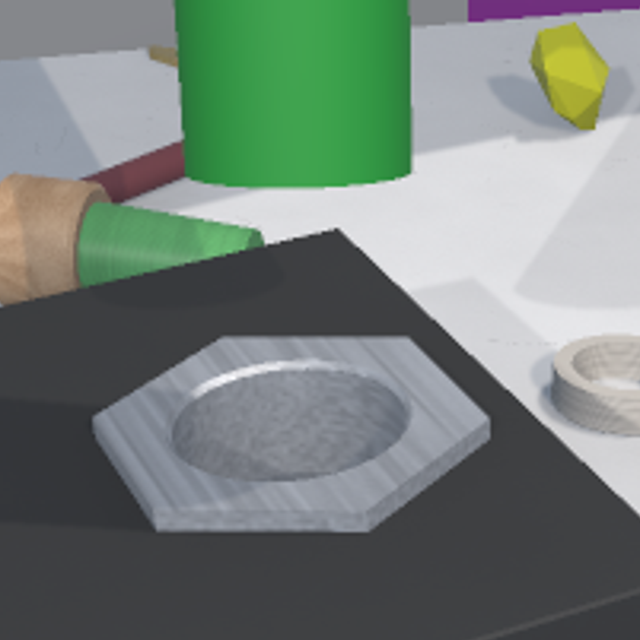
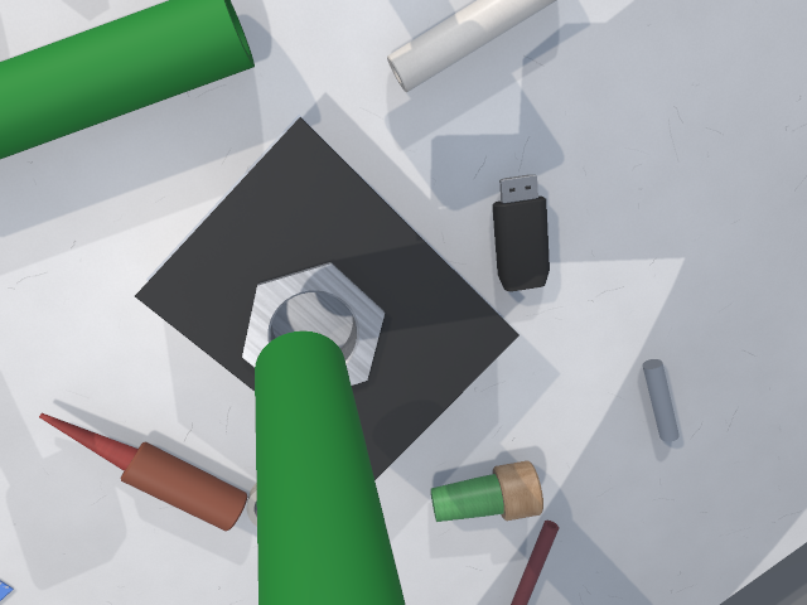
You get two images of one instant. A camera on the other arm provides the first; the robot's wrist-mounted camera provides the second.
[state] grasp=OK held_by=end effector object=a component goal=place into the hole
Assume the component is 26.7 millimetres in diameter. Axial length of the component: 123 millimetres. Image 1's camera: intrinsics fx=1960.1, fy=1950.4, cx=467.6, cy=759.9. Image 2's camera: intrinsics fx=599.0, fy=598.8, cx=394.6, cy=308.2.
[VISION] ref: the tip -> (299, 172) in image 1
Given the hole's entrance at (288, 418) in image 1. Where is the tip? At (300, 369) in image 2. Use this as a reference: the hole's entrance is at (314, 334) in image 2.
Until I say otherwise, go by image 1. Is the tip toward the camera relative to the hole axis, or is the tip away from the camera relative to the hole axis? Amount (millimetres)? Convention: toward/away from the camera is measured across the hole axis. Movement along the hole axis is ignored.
Toward, 2.2 mm

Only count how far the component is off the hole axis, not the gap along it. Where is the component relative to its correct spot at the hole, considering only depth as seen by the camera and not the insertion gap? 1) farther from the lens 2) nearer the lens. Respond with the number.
2

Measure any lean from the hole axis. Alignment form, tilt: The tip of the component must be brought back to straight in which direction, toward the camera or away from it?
The tip must be brought back 14° away from the camera.

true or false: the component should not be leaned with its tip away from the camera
false

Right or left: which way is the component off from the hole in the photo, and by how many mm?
Right, 4.6 mm

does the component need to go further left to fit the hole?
yes

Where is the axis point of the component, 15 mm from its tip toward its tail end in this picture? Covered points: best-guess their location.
(293, 37)

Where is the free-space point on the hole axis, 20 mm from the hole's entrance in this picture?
(271, 274)

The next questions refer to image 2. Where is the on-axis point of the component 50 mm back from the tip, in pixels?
(317, 495)

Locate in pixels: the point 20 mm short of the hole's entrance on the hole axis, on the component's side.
(316, 353)

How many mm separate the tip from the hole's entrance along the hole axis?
33.5 mm

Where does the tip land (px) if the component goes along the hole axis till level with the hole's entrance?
(299, 336)

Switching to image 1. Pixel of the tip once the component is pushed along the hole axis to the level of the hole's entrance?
(325, 422)

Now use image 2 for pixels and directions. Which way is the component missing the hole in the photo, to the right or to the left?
It's missing it to the left.

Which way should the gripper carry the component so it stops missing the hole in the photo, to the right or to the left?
It should carry it to the right.
